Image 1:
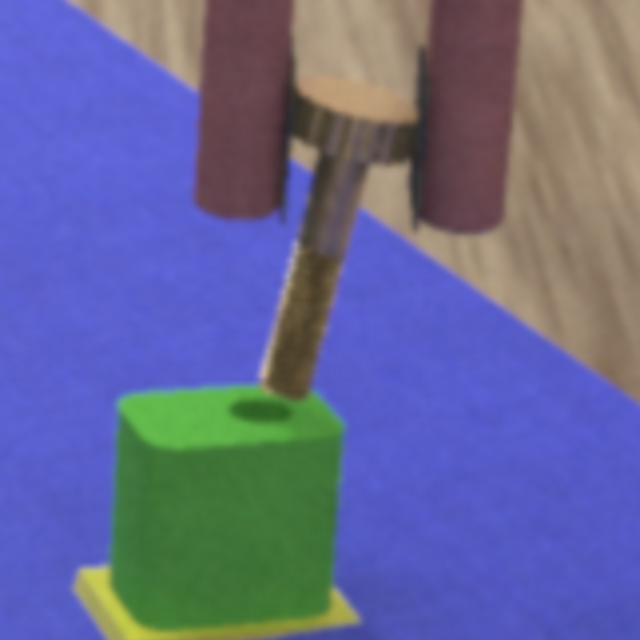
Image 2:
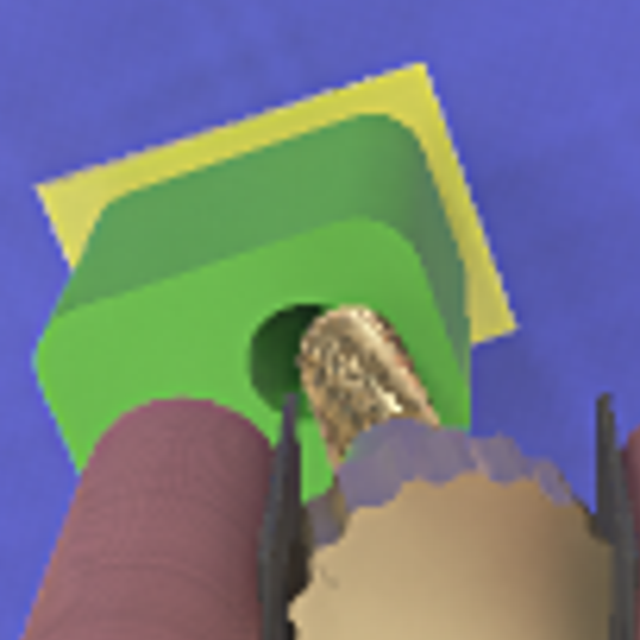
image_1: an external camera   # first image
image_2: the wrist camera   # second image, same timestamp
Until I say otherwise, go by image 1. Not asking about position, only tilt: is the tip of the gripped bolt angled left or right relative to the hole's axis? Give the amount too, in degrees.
Left, 10 degrees
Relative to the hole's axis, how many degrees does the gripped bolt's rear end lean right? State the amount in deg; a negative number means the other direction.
10
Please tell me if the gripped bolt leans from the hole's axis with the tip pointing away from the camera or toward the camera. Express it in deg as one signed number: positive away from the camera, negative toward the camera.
-2
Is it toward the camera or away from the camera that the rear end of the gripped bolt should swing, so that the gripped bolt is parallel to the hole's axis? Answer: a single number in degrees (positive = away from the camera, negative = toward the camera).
-2
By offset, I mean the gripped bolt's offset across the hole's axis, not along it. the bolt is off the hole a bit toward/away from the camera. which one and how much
away, 2 mm
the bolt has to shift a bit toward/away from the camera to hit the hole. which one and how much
toward, 2 mm
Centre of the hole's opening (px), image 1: (260, 411)
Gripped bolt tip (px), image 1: (283, 391)
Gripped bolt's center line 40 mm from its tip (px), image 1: (349, 137)
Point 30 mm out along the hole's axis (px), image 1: (273, 219)
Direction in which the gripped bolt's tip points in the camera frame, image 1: [-0.25, 0.91, 0.34]
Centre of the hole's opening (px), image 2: (309, 363)
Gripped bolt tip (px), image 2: (350, 354)
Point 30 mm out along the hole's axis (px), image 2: (281, 541)
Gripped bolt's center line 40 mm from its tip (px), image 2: (441, 586)
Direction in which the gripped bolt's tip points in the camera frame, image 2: [-0.17, -0.35, 0.92]
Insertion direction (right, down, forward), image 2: [0.01, -0.39, 0.92]
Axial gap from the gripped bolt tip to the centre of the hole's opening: 3 mm
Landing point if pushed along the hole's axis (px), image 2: (351, 341)
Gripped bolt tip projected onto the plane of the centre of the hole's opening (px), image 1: (282, 407)
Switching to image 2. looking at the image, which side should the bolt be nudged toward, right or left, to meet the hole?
left
